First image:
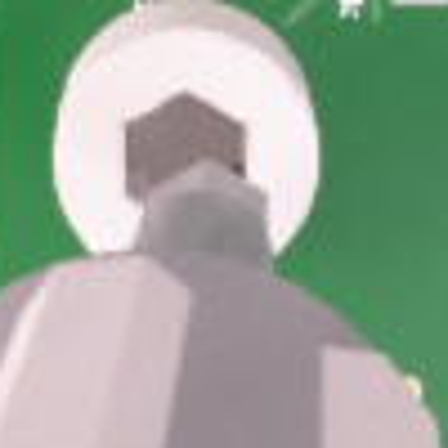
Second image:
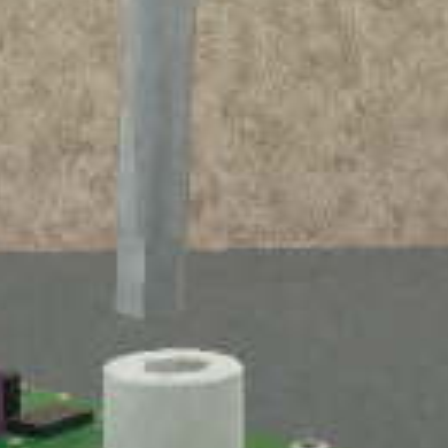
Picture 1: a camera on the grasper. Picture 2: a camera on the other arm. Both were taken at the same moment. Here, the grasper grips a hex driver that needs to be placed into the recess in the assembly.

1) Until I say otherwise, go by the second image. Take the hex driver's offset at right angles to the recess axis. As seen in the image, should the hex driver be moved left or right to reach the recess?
Right
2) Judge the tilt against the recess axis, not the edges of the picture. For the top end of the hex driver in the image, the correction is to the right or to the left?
left
